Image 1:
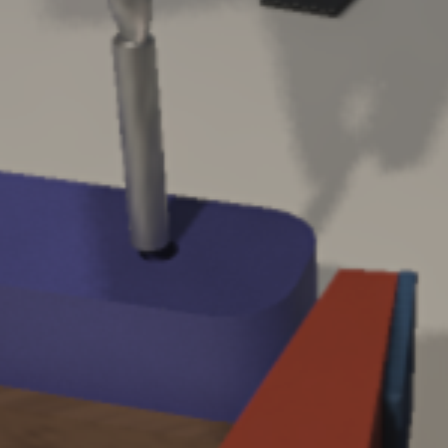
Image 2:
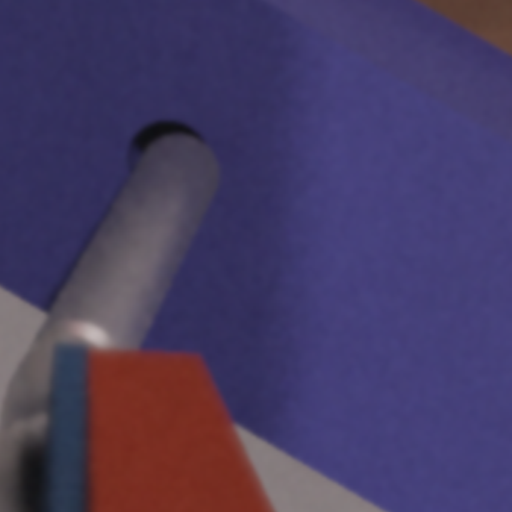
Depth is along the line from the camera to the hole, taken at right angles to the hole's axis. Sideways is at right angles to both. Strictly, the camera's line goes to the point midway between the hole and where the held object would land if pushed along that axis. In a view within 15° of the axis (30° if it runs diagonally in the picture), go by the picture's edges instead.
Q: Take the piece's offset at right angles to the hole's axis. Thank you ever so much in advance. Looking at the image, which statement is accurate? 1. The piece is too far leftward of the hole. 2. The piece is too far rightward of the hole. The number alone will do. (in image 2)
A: 2

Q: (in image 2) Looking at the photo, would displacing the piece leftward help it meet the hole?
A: Yes

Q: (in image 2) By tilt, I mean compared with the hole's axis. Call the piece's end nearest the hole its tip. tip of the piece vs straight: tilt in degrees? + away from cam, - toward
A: -2°
